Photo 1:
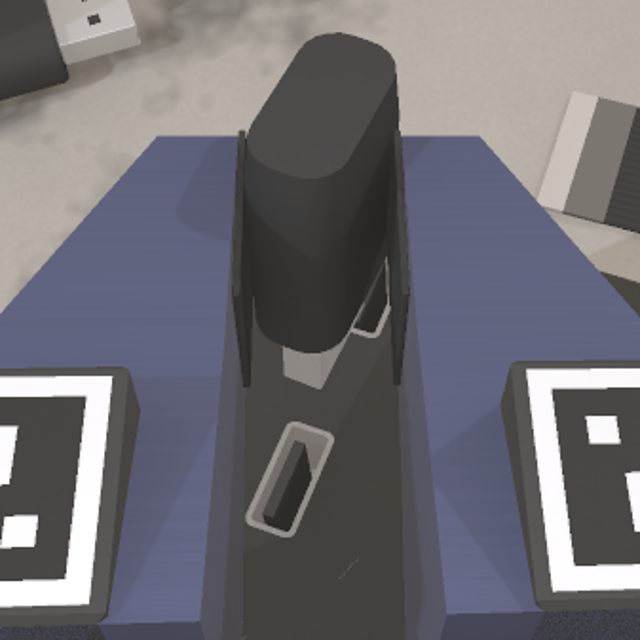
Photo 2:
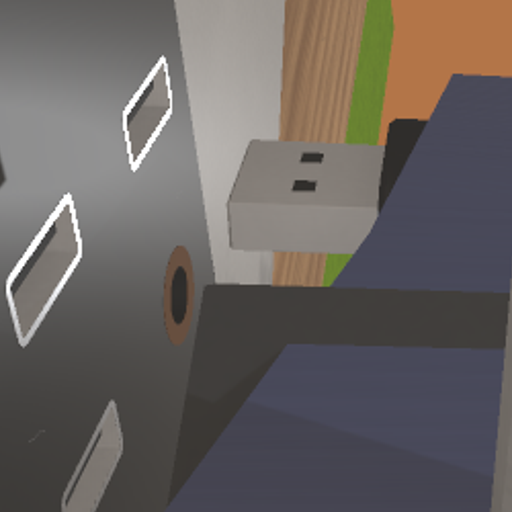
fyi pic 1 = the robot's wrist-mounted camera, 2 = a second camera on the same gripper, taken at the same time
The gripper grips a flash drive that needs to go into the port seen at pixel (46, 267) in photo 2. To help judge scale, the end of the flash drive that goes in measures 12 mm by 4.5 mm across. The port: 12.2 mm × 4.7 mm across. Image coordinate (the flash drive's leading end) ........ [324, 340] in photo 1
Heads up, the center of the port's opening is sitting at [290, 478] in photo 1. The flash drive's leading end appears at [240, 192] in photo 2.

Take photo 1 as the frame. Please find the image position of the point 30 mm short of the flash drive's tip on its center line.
[323, 171]

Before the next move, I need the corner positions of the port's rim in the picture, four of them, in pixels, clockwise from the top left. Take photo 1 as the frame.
[292, 425], [329, 438], [288, 533], [250, 519]

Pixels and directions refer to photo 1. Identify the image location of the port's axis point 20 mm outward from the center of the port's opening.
[272, 404]

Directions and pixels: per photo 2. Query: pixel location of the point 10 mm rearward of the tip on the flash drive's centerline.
[360, 197]

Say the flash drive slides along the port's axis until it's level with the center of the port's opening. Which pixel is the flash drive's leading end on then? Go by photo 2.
[98, 187]

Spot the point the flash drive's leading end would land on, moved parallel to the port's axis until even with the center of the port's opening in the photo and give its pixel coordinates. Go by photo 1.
[331, 386]

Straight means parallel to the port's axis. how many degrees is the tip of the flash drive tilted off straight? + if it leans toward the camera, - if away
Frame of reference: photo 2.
+4.4°

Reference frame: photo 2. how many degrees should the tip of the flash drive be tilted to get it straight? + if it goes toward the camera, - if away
-4.4°

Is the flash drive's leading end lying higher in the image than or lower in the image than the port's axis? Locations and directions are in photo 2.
Higher

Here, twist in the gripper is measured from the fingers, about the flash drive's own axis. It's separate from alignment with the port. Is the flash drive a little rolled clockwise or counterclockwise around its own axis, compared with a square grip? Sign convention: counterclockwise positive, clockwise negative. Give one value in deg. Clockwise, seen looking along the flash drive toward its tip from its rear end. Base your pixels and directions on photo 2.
-24.7

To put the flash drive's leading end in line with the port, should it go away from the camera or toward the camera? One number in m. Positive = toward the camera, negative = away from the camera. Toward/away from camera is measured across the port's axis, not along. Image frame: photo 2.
0.0106

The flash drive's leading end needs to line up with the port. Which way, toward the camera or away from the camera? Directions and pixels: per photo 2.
Toward

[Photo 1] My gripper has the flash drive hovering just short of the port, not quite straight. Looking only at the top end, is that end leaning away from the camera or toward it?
Away from the camera.
